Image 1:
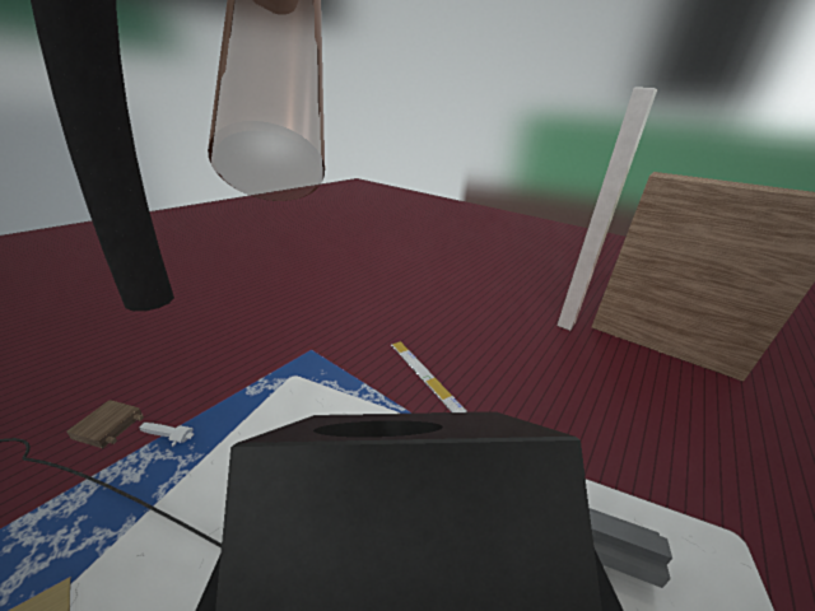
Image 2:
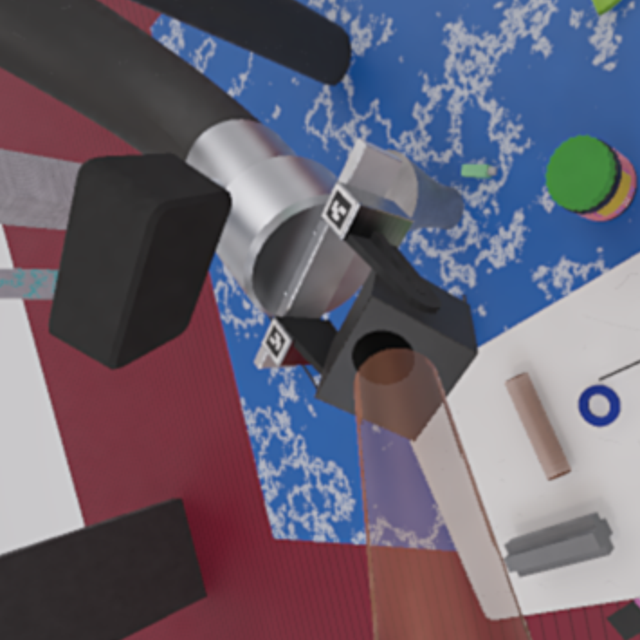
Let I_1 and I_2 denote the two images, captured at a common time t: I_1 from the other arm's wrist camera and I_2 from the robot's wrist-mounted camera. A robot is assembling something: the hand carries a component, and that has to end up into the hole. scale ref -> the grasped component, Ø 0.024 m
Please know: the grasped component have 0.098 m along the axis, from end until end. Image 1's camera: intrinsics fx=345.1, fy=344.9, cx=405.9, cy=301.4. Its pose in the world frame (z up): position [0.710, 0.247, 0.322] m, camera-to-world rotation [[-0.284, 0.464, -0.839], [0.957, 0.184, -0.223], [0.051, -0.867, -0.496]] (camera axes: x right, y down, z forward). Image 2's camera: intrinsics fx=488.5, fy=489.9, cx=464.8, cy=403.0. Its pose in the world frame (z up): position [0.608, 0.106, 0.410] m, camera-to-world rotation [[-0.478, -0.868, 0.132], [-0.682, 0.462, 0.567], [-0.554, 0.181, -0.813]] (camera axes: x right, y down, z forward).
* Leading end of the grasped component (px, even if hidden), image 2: (396, 384)
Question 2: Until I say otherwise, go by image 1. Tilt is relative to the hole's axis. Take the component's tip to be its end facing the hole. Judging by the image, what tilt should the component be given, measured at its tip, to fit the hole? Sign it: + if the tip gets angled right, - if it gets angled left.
-3°
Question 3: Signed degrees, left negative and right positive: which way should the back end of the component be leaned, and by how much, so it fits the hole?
+3°
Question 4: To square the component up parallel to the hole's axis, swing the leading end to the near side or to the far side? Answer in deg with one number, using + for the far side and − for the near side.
9
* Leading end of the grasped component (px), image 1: (269, 170)
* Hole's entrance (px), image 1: (379, 427)
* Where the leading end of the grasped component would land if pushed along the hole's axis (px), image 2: (403, 305)
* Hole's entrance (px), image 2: (383, 358)
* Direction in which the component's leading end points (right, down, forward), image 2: [-0.23, -0.56, 0.80]
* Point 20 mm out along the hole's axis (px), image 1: (379, 326)
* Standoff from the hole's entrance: 55 mm
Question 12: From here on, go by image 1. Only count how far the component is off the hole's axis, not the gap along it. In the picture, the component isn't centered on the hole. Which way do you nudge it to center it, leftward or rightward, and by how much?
Rightward, 24 mm
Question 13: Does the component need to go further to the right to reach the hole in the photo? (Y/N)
Y
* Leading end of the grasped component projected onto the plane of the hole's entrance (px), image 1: (247, 432)
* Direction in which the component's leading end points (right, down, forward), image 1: [0.10, 0.93, -0.35]
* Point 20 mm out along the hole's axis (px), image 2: (379, 385)
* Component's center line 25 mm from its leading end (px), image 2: (408, 439)
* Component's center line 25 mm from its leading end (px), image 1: (273, 89)
